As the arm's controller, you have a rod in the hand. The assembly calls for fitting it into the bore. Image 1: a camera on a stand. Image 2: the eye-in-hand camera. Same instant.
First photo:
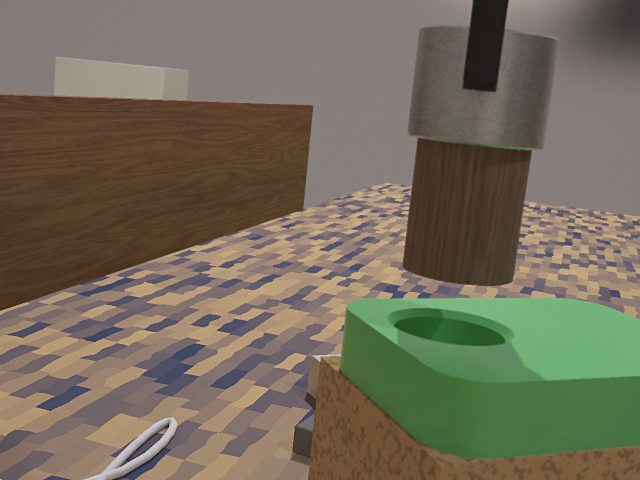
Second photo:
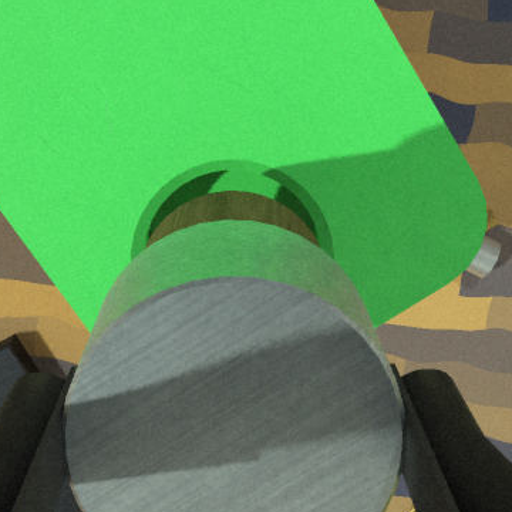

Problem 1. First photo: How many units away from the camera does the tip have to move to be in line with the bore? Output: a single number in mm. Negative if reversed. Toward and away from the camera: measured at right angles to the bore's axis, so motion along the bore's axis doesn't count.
0.0
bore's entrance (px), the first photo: (450, 325)
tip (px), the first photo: (457, 271)
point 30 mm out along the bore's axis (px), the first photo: (464, 214)
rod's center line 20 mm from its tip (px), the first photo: (467, 196)
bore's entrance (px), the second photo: (232, 261)
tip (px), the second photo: (232, 284)
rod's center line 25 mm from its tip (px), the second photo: (233, 334)
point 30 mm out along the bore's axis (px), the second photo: (233, 313)
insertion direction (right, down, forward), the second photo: [-0.01, -0.33, 0.95]
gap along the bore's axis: 14.7 mm
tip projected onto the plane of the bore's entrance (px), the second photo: (232, 261)
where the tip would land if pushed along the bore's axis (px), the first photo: (450, 325)
